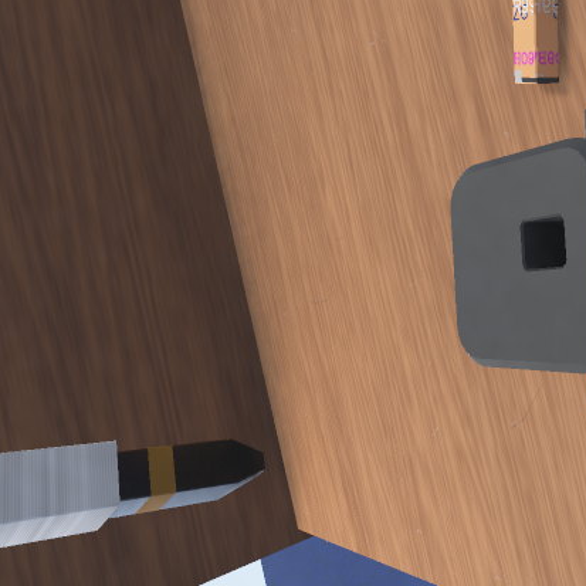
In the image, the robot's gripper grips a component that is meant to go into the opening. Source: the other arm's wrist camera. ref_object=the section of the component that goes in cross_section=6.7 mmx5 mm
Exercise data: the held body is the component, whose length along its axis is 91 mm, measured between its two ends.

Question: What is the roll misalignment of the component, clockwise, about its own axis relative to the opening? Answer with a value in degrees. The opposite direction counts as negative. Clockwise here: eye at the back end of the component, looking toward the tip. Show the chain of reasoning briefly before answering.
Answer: Across its tip, its midline runs from (258, 455) to (261, 473)
Matched to the opening, that would run from (260, 455) to (259, 473)
So it's rolled about 26° counterclockwise
Answer: -26
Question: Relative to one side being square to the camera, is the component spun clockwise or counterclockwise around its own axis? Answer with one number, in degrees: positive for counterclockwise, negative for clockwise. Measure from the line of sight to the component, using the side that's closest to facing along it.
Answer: 15
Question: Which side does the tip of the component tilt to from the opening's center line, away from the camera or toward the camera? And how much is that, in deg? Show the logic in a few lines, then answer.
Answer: If it were straight, the component would be seen about 71° from end-on
It's seen about 69° from end-on
Its back end leans 71 - 69 = 2° toward the camera, so its tip points away from the camera
Answer: Away, 2°
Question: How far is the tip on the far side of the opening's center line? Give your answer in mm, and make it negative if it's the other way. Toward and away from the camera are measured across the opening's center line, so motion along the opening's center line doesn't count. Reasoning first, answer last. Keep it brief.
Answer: Tip at (259, 464), opening at (542, 243)
Gap along the axis ≈ 27.0 mm
Pushed straight in, it lands at (454, 422)
Its miss has a component of 107.1 px away from the camera
Scale that way ≈ 4.56 px/mm
Offset = 107.1 / 4.56 = 23.5 mm
Answer: 23.5
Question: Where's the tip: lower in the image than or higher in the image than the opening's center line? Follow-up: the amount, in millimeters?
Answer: Lower, 21.5 mm
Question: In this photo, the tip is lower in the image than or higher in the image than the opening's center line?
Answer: Lower
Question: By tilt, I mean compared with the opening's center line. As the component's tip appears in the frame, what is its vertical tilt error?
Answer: Tip tilted down
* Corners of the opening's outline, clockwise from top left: (521, 222), (561, 215), (565, 266), (524, 269)
